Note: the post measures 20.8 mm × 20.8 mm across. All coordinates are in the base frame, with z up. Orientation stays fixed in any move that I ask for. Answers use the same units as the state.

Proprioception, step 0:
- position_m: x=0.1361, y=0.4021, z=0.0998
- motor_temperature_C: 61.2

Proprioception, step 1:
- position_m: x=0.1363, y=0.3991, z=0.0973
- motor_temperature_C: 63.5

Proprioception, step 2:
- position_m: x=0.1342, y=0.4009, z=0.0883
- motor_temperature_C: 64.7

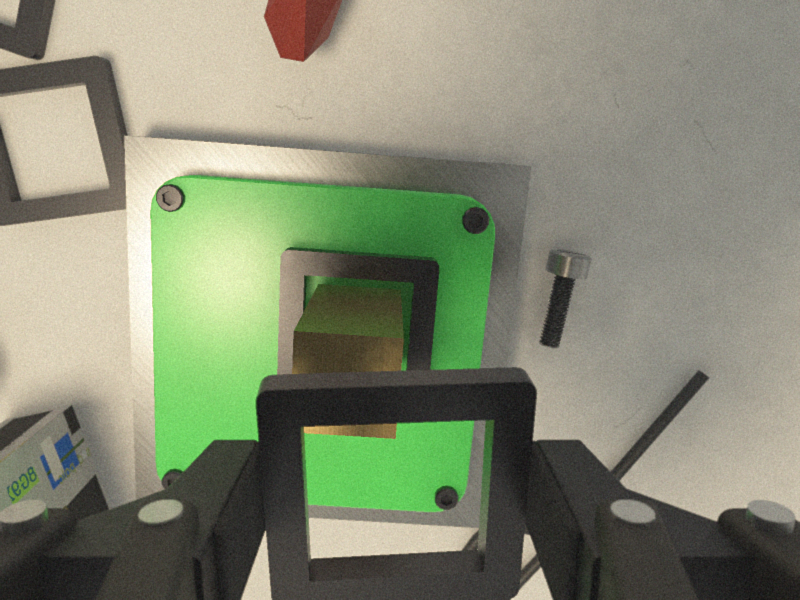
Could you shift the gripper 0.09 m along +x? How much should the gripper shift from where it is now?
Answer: x=0.0900, y=0.0000, z=0.0000

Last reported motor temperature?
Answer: 64.7 C
